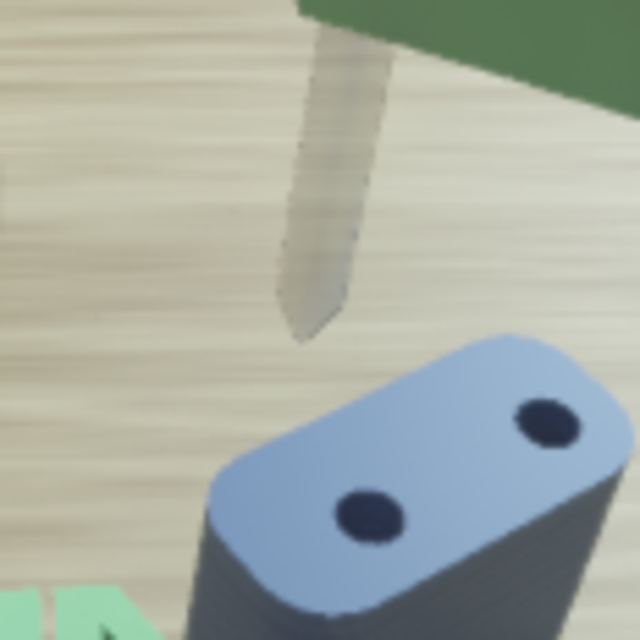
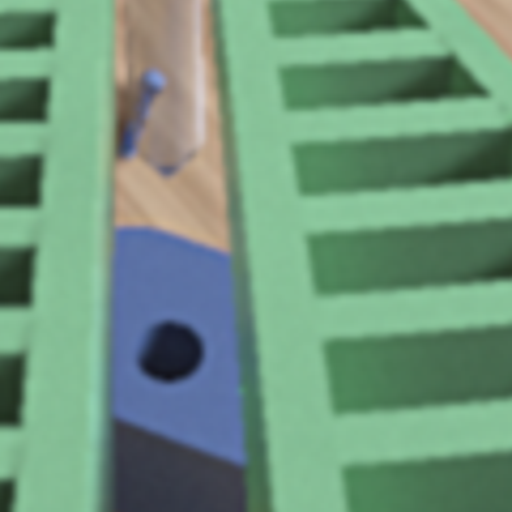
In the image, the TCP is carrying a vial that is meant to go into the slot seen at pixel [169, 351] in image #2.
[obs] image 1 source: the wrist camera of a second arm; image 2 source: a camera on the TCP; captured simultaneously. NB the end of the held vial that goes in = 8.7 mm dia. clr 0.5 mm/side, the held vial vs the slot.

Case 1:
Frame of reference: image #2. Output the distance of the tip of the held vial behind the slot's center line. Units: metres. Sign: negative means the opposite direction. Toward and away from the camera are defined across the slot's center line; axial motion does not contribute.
0.0144

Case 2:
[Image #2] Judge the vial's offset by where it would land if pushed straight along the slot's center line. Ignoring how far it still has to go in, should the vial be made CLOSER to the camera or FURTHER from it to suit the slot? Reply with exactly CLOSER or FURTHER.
CLOSER
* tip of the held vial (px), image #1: (301, 337)
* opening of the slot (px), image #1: (370, 517)
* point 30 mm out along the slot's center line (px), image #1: (410, 357)
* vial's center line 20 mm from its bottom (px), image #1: (324, 217)
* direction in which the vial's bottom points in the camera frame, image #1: [0.00, 0.65, 0.76]
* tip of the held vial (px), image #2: (168, 170)
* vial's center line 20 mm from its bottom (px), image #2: (165, 82)
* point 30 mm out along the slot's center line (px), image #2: (165, 247)
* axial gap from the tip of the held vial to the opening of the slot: 0.0247 m
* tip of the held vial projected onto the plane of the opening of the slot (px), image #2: (172, 261)
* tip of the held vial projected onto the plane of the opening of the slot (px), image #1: (276, 467)

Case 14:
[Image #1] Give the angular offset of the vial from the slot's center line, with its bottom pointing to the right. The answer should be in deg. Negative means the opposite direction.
0

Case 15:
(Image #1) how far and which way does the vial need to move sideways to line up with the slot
13.6 mm right

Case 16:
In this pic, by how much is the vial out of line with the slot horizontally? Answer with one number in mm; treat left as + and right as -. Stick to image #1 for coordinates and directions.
+13.6 mm
